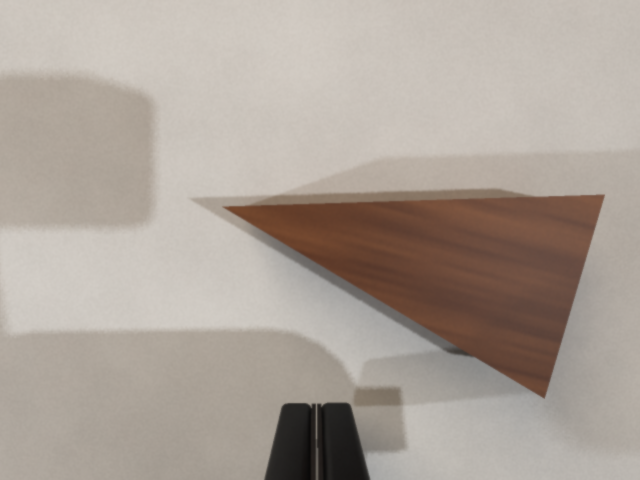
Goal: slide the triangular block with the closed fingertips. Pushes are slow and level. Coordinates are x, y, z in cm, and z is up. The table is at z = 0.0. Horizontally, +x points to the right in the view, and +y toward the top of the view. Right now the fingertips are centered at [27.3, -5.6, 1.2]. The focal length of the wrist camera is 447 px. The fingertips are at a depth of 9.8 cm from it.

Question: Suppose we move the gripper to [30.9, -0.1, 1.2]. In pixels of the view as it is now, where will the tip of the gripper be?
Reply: [485, 168]

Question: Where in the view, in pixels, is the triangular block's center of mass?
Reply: [441, 261]

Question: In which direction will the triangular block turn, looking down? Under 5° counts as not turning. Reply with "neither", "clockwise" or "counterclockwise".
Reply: clockwise
